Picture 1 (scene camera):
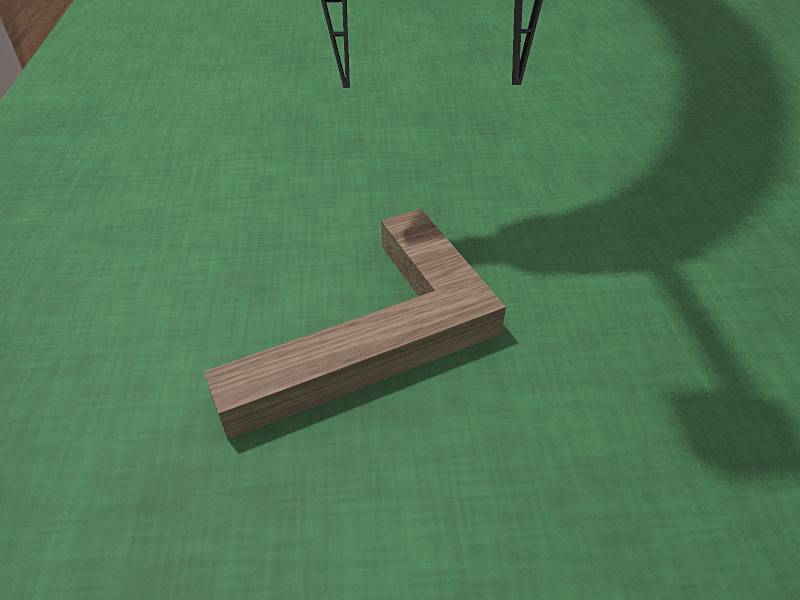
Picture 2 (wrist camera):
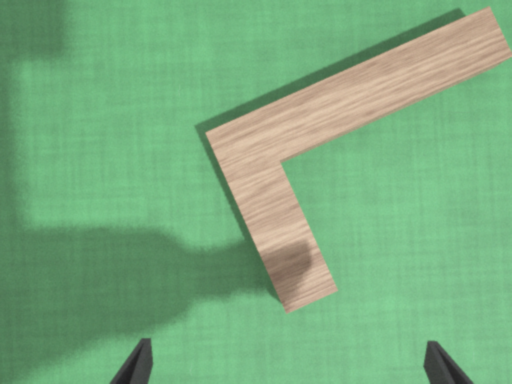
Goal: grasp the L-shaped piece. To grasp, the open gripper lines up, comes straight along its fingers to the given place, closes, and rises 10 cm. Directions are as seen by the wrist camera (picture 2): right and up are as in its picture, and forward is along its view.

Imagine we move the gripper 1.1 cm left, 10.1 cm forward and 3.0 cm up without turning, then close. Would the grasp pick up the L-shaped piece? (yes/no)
yes

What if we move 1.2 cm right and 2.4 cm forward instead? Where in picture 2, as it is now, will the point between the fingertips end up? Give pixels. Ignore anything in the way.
(315, 331)

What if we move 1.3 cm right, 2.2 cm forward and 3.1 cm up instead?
(320, 249)

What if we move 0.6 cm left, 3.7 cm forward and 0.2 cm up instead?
(266, 317)

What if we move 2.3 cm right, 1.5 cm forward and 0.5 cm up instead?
(350, 324)
